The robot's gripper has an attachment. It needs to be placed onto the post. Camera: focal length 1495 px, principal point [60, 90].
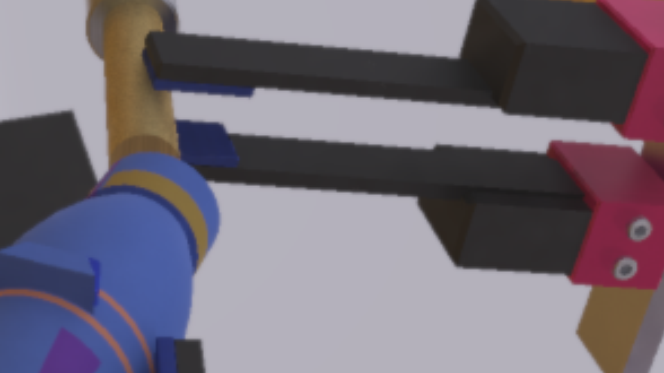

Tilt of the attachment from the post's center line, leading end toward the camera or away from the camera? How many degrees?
4° away
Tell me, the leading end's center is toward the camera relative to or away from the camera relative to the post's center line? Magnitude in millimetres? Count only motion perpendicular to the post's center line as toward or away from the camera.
8 mm toward
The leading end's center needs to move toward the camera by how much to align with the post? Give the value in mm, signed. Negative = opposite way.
-8
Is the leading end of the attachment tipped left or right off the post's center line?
right
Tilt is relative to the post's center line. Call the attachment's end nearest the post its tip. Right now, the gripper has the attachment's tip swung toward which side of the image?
Right
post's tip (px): [144, 166]
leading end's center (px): [159, 208]
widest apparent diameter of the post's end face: 72 px
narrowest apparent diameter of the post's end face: 62 px
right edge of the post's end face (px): [180, 163]
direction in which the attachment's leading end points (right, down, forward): [0.38, -0.40, 0.84]
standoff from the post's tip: 26 mm
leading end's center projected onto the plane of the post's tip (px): [150, 118]
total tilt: 22°
